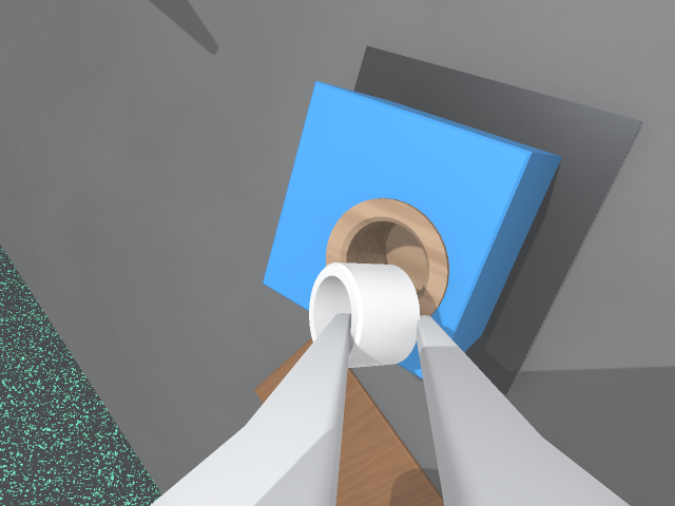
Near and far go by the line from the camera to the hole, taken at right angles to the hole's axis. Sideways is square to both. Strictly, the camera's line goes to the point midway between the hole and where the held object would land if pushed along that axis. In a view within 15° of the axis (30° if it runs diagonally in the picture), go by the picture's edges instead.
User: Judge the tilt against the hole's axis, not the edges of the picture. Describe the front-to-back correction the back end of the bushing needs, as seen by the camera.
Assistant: Leaning toward the camera
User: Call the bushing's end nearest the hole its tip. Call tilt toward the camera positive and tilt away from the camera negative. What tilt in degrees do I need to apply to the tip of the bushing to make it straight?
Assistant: -23°
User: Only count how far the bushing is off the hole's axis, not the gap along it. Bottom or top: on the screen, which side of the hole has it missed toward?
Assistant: bottom
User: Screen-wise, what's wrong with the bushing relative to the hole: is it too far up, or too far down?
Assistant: It's too far down on the screen.
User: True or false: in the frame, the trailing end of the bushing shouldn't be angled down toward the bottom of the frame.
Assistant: False
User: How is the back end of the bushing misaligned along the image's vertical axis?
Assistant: Tilted up
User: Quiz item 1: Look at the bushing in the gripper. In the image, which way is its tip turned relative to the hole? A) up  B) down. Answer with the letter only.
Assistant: B
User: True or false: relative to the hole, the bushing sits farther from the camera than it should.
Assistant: False
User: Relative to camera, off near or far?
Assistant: Near
